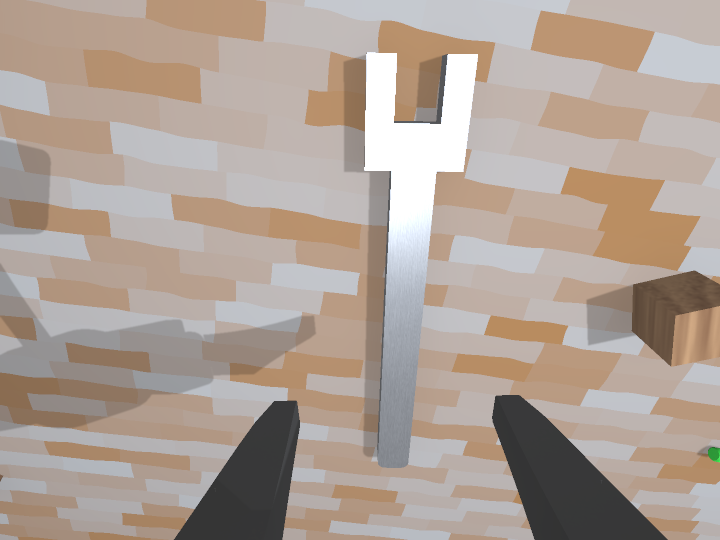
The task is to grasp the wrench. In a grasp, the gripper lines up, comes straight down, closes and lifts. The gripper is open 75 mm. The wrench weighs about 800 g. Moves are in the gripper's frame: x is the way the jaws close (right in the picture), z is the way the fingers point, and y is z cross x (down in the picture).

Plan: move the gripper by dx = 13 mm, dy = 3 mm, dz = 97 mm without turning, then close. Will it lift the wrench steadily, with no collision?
Yes.

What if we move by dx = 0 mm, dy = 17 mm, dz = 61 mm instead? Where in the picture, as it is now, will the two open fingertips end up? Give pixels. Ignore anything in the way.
[317, 349] and [455, 345]

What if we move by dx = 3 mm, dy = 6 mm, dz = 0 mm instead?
[308, 423] and [500, 418]

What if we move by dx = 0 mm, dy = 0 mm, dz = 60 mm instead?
[314, 324] and [458, 320]

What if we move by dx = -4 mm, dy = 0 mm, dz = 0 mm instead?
[287, 411] and [482, 407]
